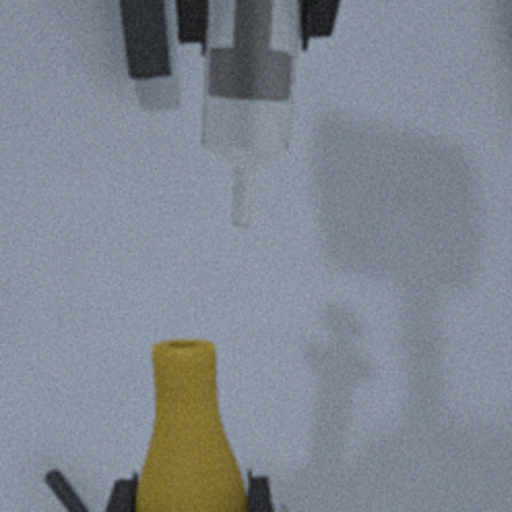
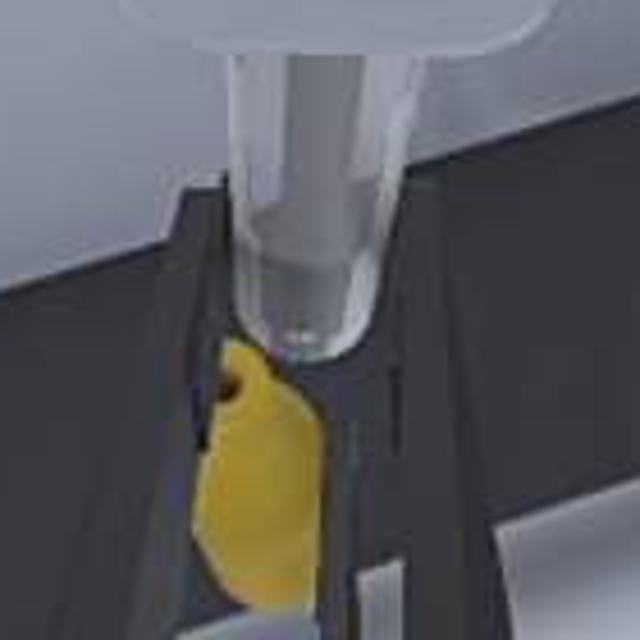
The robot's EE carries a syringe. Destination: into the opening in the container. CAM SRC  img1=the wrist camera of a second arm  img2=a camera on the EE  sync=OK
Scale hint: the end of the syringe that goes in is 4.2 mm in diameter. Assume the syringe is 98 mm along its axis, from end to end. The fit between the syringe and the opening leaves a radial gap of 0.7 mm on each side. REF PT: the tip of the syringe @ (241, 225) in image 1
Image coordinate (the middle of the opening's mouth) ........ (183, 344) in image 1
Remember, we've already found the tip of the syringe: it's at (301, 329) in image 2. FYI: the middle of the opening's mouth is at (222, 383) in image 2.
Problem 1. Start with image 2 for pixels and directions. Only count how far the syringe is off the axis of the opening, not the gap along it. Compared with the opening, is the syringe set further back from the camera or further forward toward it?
Further forward
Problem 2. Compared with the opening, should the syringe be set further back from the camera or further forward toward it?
Further back
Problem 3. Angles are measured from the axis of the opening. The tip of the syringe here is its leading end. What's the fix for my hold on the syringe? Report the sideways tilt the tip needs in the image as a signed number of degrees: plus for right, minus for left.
4°
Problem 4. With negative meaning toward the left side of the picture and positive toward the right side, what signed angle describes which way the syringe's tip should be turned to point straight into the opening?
+4°
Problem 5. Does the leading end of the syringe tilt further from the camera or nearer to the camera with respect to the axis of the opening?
further
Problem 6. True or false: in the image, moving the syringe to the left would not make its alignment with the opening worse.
True
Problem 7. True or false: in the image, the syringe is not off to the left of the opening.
True
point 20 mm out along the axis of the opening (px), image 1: (177, 228)
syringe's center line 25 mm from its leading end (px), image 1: (251, 53)
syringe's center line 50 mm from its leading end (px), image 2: (318, 147)
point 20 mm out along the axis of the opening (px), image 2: (204, 328)
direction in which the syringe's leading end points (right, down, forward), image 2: [-0.07, 0.38, 0.92]
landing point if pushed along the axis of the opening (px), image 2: (309, 385)
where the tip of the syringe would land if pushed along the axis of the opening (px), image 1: (243, 343)
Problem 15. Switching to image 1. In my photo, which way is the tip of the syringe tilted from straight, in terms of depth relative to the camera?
Away from the camera
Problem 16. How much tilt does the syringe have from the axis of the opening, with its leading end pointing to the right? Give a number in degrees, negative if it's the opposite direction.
-5
